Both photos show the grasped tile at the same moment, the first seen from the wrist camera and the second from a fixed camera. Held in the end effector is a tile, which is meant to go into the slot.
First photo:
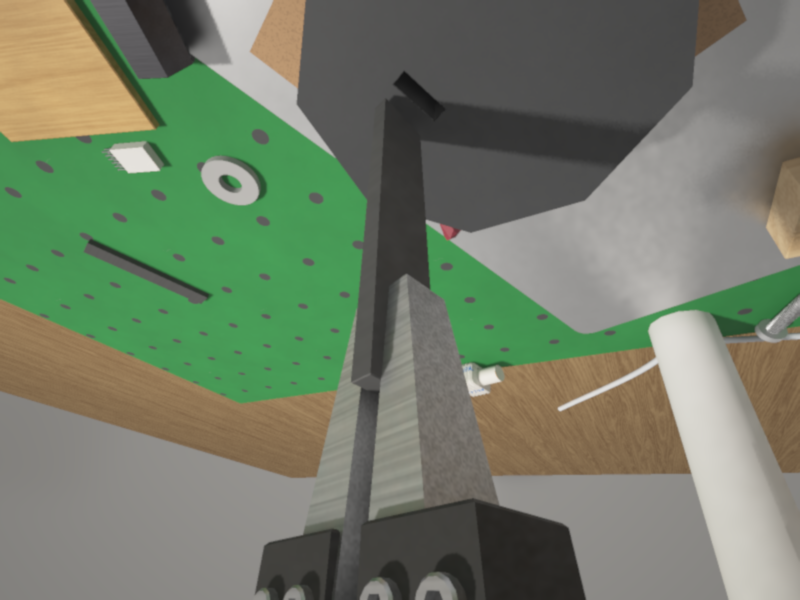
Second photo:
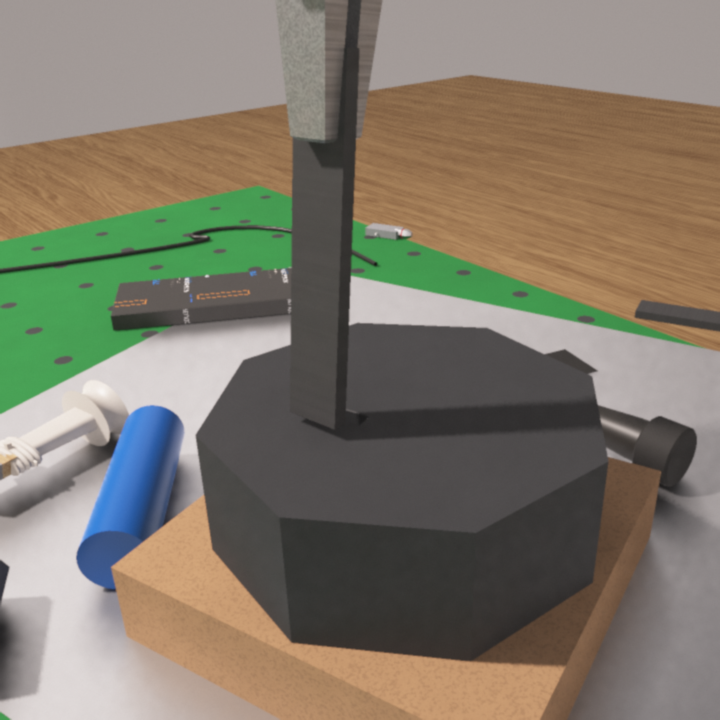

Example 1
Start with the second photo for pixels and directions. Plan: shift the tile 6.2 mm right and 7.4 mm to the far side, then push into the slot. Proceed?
No. Swing the tile's rear end 5 degrees left and 6 degrees to the near side, pivoting on its tip. Roll it 7 degrees counterclockwise, as seen from its rear end. Then make that move, and slide it straight in.
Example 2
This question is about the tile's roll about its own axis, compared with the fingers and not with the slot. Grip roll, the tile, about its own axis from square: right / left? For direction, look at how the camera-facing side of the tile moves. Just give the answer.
Left
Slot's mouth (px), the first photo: (420, 97)
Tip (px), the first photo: (398, 121)
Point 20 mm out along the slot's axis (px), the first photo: (416, 133)
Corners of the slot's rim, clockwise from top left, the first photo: (404, 70), (445, 109), (434, 120), (393, 84)
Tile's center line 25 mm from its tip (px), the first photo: (398, 162)
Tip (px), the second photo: (317, 418)
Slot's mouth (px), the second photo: (338, 412)
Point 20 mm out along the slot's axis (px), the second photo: (335, 352)
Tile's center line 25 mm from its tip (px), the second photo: (319, 335)
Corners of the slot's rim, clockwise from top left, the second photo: (308, 409), (318, 401), (369, 416), (359, 424)
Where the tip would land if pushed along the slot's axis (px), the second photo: (317, 427)
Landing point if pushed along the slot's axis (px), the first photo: (399, 116)
